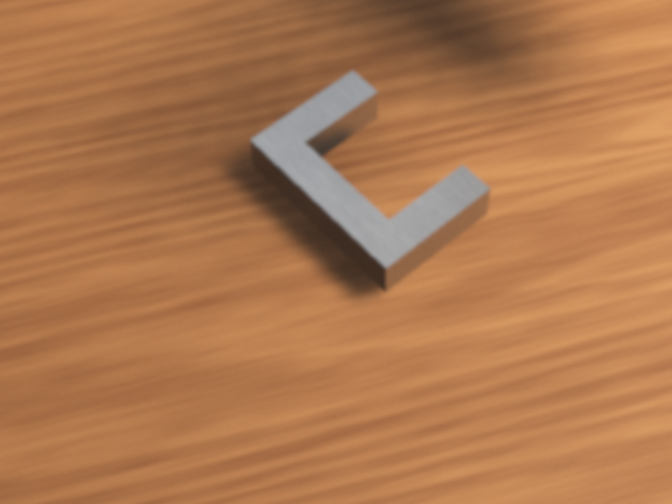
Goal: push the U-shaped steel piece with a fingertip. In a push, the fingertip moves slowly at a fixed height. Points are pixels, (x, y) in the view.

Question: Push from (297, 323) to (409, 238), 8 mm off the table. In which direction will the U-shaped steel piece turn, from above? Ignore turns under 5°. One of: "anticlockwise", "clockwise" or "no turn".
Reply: anticlockwise
